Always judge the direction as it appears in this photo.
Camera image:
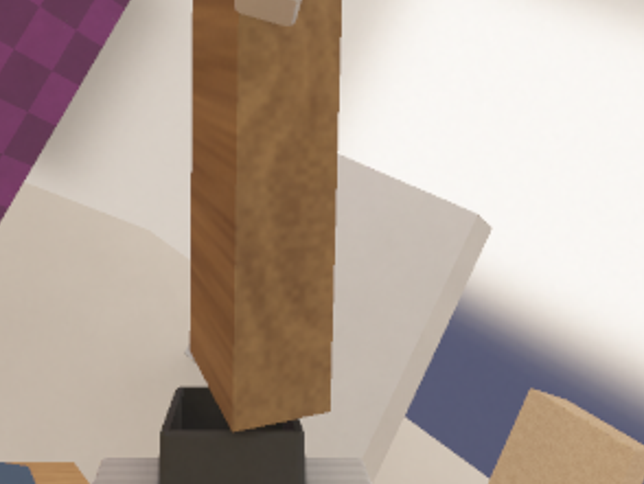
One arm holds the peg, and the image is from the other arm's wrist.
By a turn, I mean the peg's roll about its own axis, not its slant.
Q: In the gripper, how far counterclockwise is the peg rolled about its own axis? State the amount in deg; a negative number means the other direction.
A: 19.1
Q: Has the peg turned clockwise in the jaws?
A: no
